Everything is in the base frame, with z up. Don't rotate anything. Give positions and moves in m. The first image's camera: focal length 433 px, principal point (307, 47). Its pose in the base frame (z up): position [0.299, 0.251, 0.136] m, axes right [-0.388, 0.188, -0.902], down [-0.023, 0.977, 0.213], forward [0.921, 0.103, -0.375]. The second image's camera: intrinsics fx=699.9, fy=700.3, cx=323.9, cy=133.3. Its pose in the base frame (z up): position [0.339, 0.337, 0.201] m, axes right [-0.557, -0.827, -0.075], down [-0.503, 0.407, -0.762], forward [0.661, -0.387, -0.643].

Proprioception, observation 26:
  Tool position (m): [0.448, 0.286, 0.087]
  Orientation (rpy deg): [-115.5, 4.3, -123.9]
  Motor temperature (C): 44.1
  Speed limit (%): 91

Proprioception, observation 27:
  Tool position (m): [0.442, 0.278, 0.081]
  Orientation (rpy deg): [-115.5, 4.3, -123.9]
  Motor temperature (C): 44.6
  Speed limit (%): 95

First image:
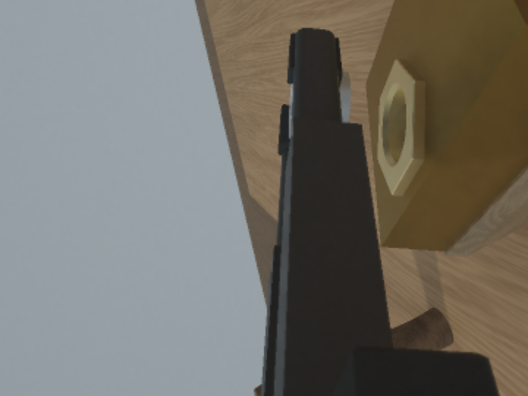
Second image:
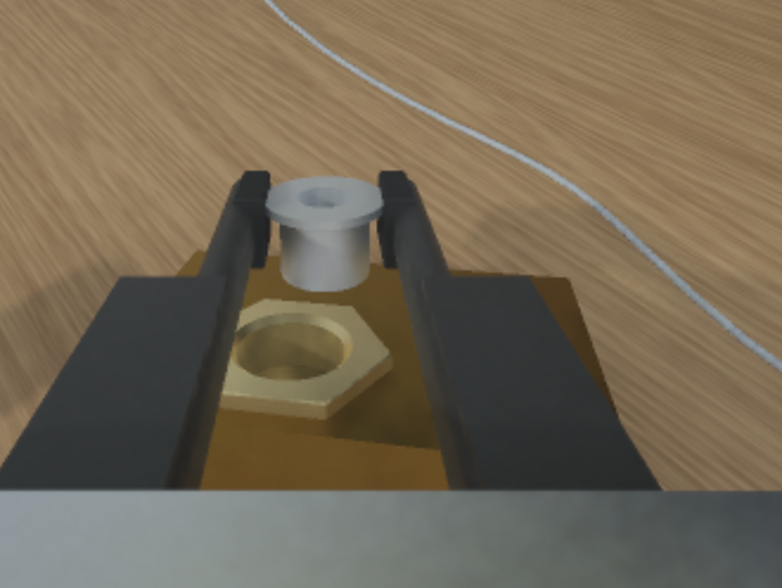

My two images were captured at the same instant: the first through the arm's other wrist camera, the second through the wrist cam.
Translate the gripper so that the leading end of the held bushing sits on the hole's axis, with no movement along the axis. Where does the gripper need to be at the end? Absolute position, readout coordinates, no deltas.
[0.446, 0.285, 0.082]

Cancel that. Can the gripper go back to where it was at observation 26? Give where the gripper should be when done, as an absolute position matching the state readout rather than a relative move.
[0.448, 0.286, 0.087]
